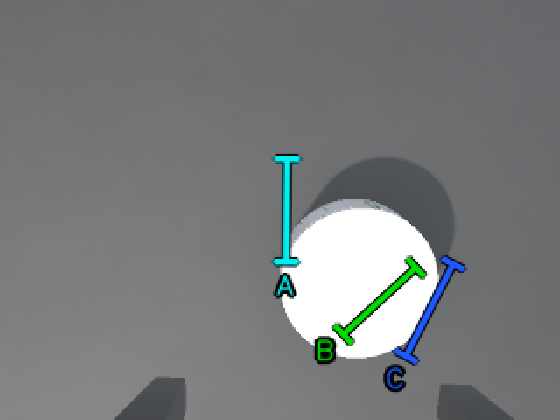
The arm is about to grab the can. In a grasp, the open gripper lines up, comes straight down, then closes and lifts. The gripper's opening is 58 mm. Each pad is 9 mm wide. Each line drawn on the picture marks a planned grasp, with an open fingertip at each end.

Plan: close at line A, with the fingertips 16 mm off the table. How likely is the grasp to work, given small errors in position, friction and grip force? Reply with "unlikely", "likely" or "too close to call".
unlikely
